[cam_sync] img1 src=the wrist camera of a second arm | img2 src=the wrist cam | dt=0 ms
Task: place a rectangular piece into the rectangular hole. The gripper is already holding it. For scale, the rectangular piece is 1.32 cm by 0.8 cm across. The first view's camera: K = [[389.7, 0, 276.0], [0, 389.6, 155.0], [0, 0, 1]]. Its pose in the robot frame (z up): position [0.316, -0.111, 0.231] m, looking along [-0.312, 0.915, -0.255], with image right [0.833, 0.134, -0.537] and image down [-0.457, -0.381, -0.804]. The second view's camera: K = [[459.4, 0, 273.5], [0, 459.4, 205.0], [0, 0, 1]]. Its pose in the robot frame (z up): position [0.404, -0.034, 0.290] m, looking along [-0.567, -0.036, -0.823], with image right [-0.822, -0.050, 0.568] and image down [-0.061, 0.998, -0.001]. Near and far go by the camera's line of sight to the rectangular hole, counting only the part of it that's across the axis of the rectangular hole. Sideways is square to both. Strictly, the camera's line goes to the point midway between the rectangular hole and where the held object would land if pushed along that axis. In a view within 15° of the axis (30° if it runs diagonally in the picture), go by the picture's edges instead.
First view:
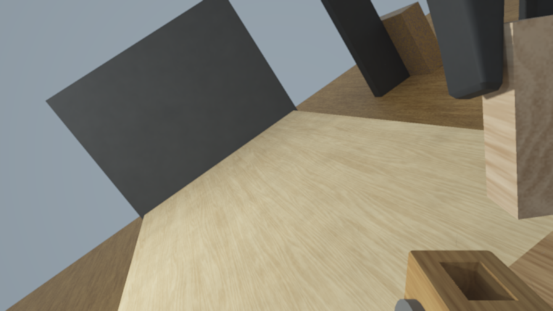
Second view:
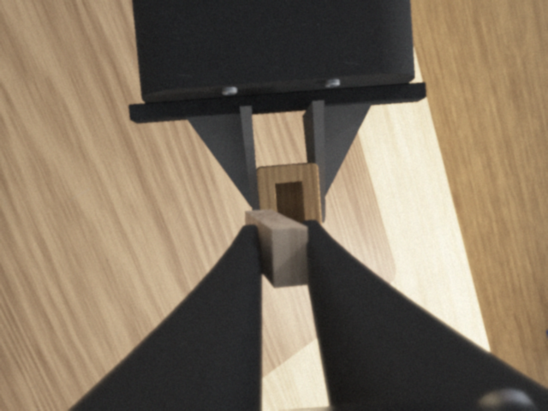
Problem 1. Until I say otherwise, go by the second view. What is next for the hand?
Swing the rectangular piece's rear end 10° left, pivoting on its leading end. Roll it 3° counterclockwise, as seen from its rear end. Move the rectangular piece 11 mm right and 7 mm up in the image. Then slide it straight in.
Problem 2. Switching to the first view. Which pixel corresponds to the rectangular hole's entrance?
[474, 278]
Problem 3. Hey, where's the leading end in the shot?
[520, 204]
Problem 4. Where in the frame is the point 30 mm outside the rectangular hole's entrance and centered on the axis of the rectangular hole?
[494, 140]
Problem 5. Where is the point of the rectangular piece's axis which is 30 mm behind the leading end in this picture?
[516, 65]
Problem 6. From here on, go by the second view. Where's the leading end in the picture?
[258, 231]
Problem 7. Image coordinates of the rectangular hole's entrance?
[290, 203]
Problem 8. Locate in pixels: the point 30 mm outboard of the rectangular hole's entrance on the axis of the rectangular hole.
[298, 214]
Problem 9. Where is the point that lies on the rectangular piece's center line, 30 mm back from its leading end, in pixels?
[281, 250]
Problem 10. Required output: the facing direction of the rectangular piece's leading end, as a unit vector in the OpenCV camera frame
[-0.22, -0.09, 0.97]
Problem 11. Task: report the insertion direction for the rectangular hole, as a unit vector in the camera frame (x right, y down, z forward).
[-0.04, -0.10, 0.99]
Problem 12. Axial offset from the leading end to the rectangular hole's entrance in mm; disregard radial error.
14 mm
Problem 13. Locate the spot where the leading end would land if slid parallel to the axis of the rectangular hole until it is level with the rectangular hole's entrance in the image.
[258, 225]
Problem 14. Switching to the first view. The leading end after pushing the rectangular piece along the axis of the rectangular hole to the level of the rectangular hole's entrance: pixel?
[510, 263]
